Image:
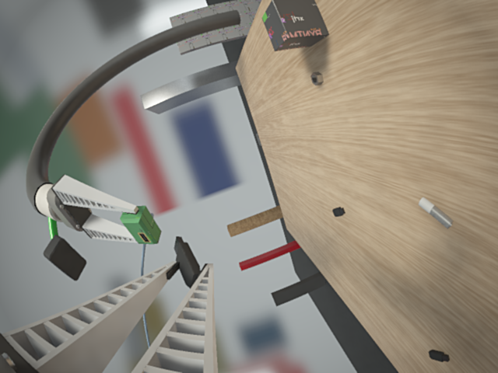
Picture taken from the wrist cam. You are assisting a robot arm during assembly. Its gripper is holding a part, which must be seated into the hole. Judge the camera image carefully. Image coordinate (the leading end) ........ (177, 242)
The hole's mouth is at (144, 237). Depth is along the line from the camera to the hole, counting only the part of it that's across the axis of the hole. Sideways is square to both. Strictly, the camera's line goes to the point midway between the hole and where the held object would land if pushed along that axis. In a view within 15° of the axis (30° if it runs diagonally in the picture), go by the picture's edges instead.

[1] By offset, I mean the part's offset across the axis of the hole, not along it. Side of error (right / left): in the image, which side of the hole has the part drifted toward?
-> Right
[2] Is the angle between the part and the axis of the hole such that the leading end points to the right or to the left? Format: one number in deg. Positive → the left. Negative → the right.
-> +18
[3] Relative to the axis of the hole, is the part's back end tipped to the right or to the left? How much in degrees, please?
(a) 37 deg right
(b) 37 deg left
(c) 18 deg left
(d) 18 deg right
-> d
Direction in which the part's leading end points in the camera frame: [-0.52, -0.34, 0.79]
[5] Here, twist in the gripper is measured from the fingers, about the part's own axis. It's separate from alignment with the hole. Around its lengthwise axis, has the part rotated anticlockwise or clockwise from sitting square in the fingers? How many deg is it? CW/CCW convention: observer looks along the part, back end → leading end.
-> Can't tell exactly from this view: probably between 46 deg clockwise and 14 deg clockwise. A closer look or another angle would help.
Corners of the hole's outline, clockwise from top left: (138, 233), (143, 233), (149, 241), (145, 241)
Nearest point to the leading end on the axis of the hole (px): (143, 241)
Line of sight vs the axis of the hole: 61 deg
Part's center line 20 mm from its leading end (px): (184, 258)
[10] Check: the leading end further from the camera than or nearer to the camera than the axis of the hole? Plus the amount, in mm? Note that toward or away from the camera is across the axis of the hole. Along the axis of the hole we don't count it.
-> 16 mm nearer
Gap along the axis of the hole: 4 mm
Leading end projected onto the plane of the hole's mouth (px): (178, 238)
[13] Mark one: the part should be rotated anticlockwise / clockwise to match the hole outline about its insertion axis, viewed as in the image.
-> anticlockwise
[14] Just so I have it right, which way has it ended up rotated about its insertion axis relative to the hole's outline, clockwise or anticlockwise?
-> Clockwise
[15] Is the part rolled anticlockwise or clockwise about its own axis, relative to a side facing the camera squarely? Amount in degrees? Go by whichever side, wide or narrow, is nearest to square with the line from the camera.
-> Can't tell exactly from this view: somewhere between 51 deg clockwise and 20 deg clockwise. A closer look or another angle would help.
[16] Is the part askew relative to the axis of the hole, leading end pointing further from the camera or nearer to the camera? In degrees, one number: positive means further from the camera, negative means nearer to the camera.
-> +29
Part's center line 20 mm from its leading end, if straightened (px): (172, 264)
